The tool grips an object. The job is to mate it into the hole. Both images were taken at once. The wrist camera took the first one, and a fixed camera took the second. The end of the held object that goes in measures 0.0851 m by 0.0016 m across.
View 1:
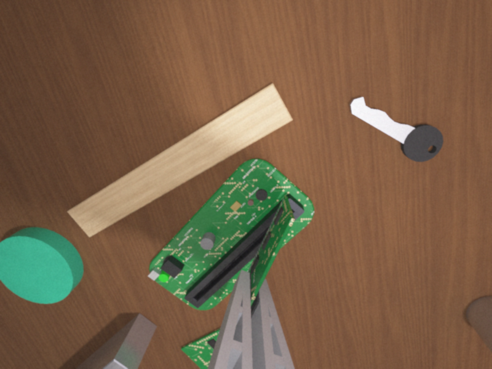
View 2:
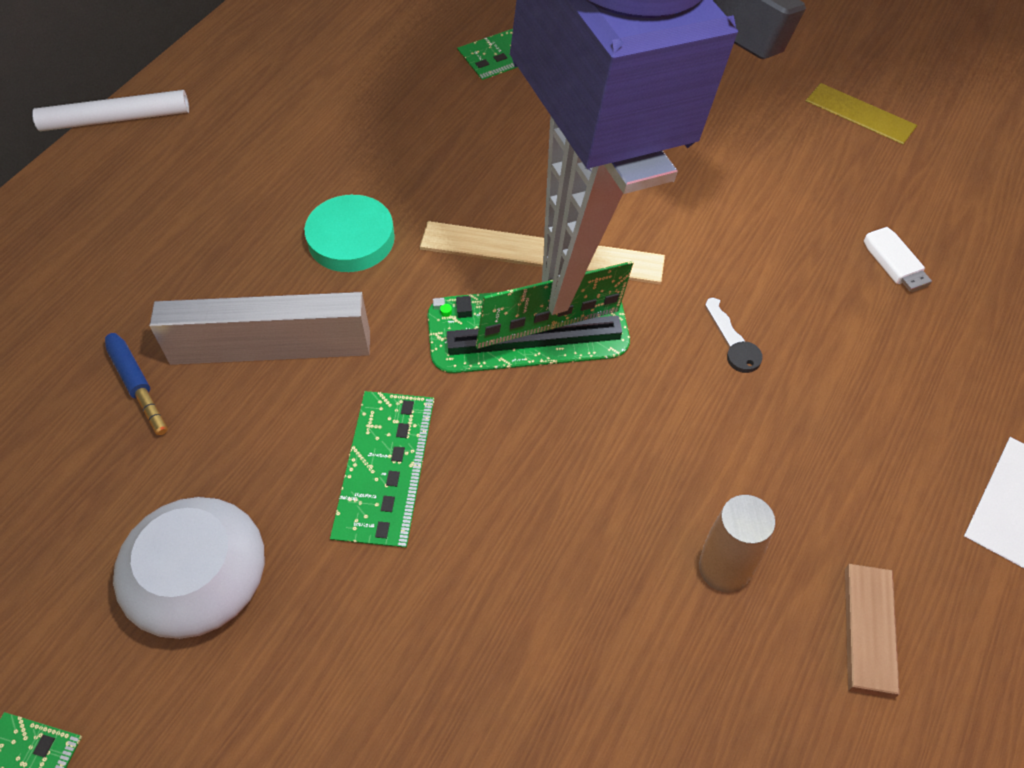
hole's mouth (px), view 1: (239, 258)
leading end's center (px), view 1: (252, 263)
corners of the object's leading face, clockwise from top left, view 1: (283, 198), (285, 200), (225, 322), (223, 321)
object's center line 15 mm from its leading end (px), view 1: (251, 277)
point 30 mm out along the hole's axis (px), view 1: (232, 295)
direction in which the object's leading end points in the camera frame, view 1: [0.04, -0.20, 0.98]
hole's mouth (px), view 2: (534, 331)
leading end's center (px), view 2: (549, 328)
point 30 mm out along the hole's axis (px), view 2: (535, 296)
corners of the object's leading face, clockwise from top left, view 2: (479, 345), (614, 310), (615, 312), (480, 347)
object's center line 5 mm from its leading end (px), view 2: (550, 322)
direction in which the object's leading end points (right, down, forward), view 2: [-0.13, 0.63, 0.77]
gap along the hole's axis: 7.8 mm
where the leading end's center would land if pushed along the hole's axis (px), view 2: (548, 337)
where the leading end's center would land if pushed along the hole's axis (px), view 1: (253, 255)
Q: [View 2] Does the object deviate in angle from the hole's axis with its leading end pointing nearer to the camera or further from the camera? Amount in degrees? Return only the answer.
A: 6 deg nearer
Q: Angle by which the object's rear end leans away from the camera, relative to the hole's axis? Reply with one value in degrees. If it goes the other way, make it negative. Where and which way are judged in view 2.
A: +6
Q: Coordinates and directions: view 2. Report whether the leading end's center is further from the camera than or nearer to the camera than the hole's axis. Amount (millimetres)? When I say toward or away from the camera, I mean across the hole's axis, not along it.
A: 3.4 mm nearer
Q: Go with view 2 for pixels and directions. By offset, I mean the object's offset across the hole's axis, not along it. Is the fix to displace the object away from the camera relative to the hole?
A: Yes
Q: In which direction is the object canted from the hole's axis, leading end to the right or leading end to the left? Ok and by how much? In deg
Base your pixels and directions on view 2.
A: 7 deg left
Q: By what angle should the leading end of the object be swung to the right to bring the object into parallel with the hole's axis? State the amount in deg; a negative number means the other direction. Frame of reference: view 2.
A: +7
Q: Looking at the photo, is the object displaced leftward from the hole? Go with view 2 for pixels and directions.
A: No
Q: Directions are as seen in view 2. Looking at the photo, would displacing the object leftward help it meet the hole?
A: Yes
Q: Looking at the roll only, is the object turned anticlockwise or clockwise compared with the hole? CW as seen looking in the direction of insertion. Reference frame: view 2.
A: anticlockwise
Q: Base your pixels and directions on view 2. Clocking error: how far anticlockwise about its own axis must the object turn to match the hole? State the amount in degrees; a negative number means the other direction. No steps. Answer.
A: -18
